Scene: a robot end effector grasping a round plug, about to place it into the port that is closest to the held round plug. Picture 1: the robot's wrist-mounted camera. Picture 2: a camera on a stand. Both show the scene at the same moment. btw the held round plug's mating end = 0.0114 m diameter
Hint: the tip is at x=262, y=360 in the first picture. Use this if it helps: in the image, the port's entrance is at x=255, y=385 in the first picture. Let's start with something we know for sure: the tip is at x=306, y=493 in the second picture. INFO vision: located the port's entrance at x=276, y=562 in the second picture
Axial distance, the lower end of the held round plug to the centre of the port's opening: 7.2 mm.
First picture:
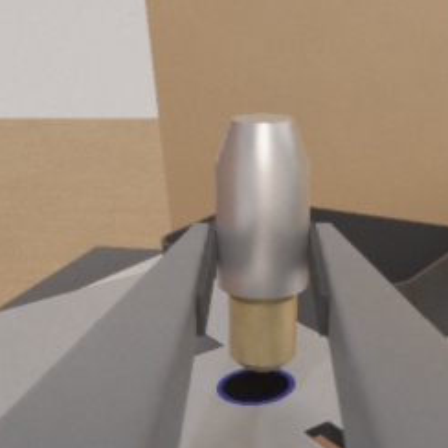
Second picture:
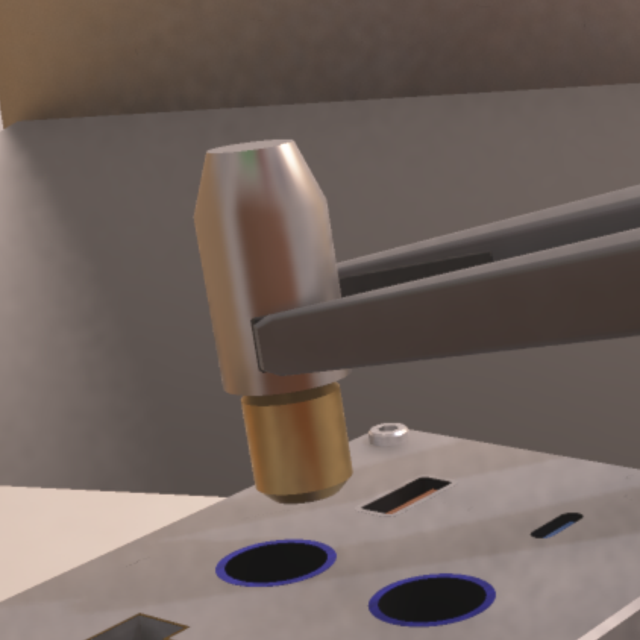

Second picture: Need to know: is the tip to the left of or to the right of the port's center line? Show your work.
Tip at x=306, y=493, port at x=276, y=562
Gap along the axis ≈ 7.2 mm
Pushed straight in, it lands at x=313, y=549
Its miss has a component of 38.3 px to the right
Scale that way ≈ 8.61 px/mm
Offset = 38.3 / 8.61 = 4.4 mm
Final answer: Right

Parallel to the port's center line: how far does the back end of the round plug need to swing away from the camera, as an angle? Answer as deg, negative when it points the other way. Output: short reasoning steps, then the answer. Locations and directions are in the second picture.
If it were straight, the round plug would be seen about 70° from end-on
It's seen about 74° from end-on
Its back end leans 74 - 70 = 4° further from the camera, so its tip points nearer to the camera
Final answer: -4

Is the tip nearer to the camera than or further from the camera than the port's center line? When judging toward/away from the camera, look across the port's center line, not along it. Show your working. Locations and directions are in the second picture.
The second picture: tip at x=306, y=493, port at x=276, y=562
The first picture: tip at x=262, y=360, port at x=255, y=385
Let g be the gap along the axis, d the offset away from the second picture's camera, and s the offset to the right in the second picture
s ≈ 4.4 mm
In the second picture it looks 7.6 mm out along the axis: 0.93 g + 0.38 d = 7.6
In the first picture it looks 1.5 mm across the axis (right is positive): 0.97 d - 0.25 s = 1.5
Solving: g = 7.1 mm, d = 2.7 mm
Final answer: Further

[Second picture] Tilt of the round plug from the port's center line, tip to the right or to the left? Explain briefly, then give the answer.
Tip at x=306, y=493
30 mm back along its center line: x=265, y=241
If it were straight, that would be at x=277, y=243
The difference has a component of 11.2 px to the left
At about 9.02 px/mm, that's 11.2 / 9.02 = 1.2 mm
Its back end leans asin(1.2 / 30) = 2° that way, so its tip points to the right
Final answer: Right
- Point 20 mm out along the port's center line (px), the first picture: x=246, y=280
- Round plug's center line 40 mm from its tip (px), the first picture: x=262, y=123
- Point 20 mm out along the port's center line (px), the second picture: x=256, y=400
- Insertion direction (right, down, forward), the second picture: [0.05, 0.94, 0.33]
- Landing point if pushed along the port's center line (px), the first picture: x=265, y=398
